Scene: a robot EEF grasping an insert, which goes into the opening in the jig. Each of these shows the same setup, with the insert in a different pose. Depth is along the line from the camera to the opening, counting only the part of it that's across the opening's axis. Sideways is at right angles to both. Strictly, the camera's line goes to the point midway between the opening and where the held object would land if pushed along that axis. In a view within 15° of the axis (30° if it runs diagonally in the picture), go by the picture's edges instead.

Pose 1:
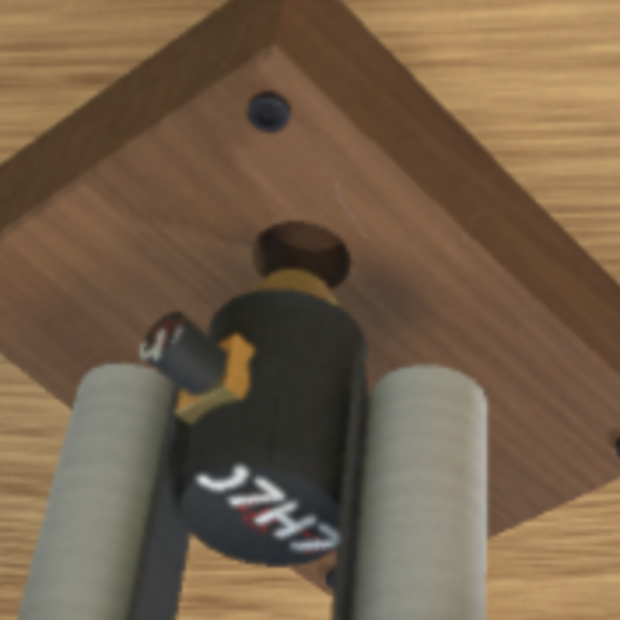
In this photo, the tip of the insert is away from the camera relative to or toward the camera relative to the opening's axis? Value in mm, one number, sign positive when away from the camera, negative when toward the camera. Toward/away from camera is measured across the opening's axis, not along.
0.0
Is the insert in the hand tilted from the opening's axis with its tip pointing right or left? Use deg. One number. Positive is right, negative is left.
0.0
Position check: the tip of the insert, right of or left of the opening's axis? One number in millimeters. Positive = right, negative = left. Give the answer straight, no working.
0.0
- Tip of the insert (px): [295, 295]
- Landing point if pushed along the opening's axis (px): [301, 258]

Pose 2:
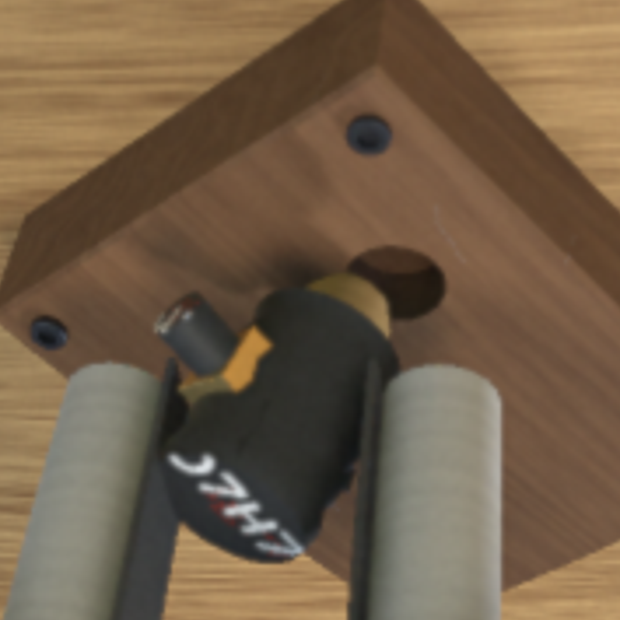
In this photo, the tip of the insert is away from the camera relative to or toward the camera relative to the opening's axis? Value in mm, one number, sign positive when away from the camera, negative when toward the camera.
1.8
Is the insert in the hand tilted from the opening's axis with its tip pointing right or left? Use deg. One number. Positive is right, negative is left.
18.5
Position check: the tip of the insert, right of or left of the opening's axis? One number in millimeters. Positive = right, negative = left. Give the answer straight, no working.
-4.1
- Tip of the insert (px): [354, 300]
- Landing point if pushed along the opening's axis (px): [355, 291]

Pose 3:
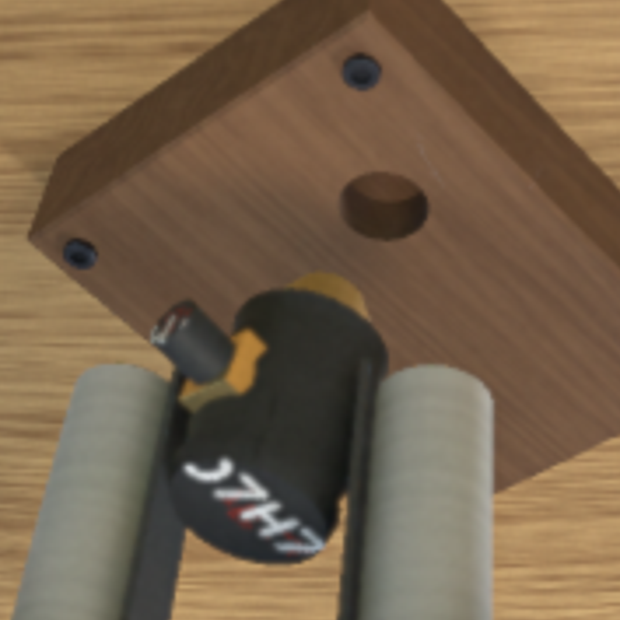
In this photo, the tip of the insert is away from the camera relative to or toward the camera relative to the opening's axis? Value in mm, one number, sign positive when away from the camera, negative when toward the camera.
-6.8
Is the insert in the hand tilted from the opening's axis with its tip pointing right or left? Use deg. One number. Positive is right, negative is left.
9.8
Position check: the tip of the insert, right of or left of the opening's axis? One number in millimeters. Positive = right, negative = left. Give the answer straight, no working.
-5.0
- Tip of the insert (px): [329, 298]
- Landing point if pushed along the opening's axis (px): [348, 160]

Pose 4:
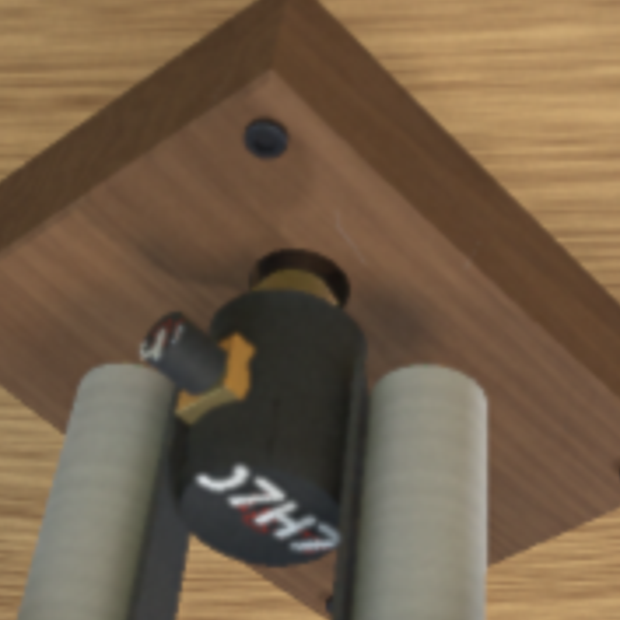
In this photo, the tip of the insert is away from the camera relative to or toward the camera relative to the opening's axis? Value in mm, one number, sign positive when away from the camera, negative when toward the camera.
0.3
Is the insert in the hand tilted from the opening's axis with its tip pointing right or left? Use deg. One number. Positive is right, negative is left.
0.0
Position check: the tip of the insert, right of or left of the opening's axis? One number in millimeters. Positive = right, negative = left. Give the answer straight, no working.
-0.3
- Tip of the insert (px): [295, 295]
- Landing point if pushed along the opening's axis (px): [296, 287]

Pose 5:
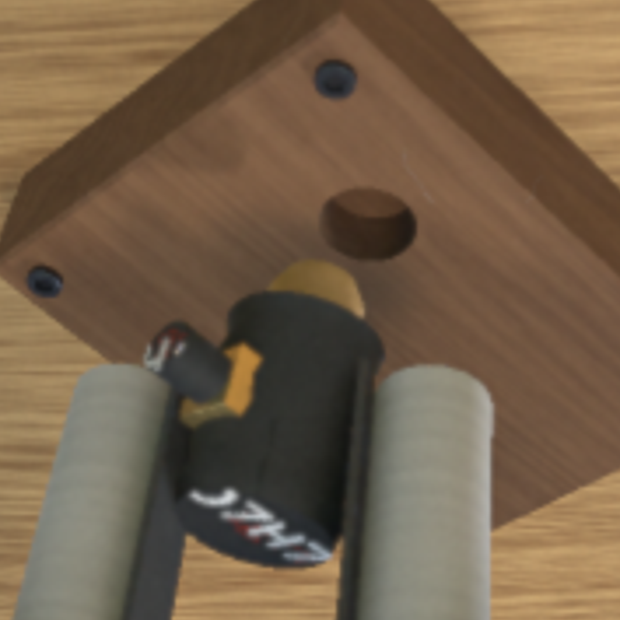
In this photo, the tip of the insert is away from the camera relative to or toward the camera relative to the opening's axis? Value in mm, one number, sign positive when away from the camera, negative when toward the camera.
-0.8
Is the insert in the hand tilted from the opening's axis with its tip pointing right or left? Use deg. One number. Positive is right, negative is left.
6.4
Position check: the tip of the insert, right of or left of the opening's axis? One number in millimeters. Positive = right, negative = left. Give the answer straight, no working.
-4.3
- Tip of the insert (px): [321, 282]
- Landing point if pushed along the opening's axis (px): [331, 214]

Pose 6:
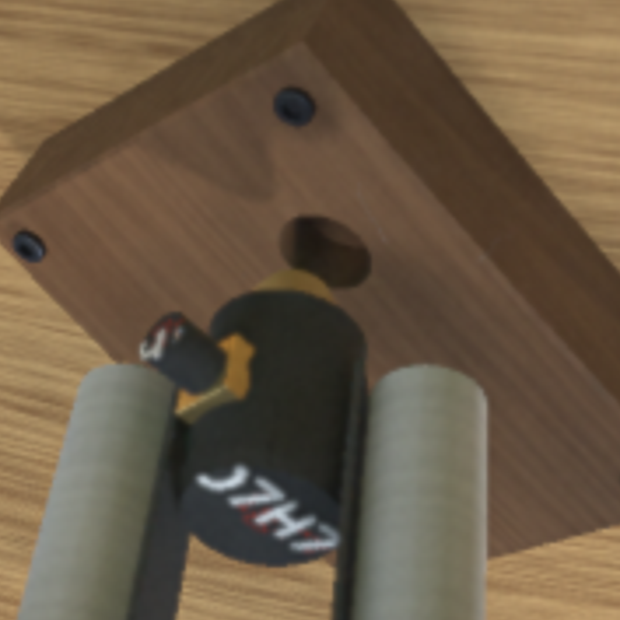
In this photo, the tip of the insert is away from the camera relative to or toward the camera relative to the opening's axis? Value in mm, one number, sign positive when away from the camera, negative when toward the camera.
-1.2
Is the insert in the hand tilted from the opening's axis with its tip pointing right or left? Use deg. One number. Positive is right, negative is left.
-12.4
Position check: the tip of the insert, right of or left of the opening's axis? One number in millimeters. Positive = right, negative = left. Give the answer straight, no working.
-0.8
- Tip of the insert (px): [295, 295]
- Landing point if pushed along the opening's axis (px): [321, 243]

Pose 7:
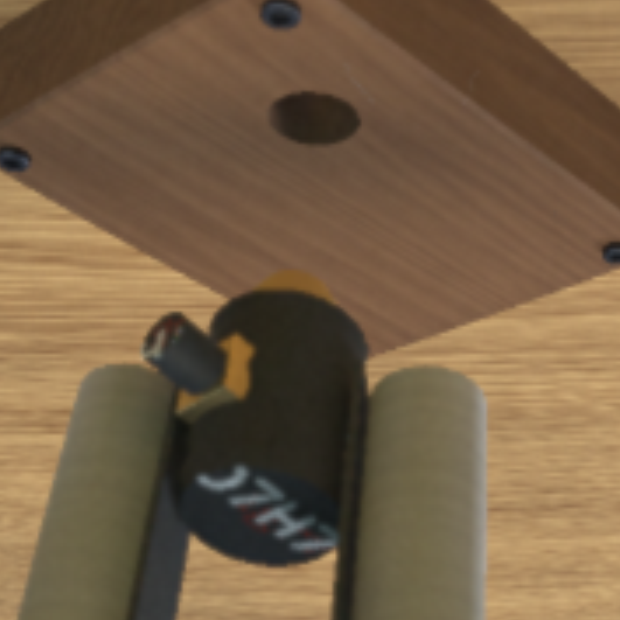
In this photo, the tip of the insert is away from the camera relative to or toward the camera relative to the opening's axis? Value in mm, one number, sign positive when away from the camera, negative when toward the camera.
-3.8
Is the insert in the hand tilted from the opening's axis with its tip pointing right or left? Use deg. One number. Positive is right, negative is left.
3.4
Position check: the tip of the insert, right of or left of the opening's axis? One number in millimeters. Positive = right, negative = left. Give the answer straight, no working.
-0.5
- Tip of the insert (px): [295, 295]
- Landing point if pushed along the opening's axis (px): [310, 100]

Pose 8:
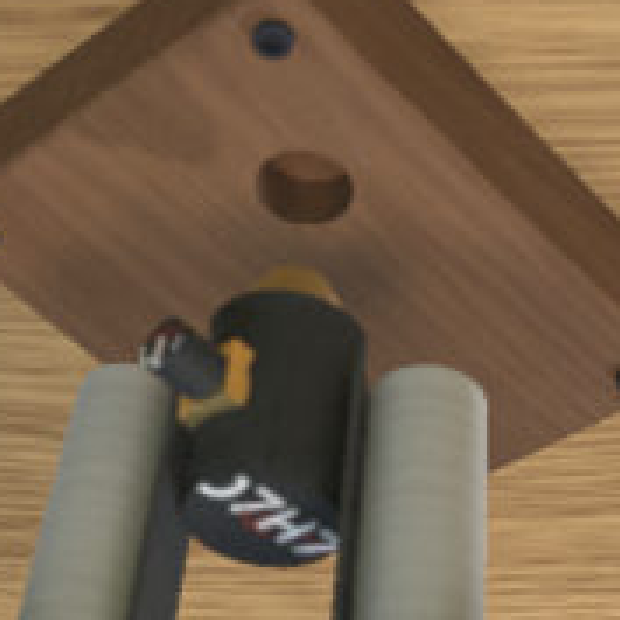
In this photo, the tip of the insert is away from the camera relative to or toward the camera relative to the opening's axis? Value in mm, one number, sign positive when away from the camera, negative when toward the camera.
4.1
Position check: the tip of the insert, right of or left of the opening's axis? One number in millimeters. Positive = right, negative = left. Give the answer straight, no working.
0.9
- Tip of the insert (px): [295, 290]
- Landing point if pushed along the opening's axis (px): [307, 215]
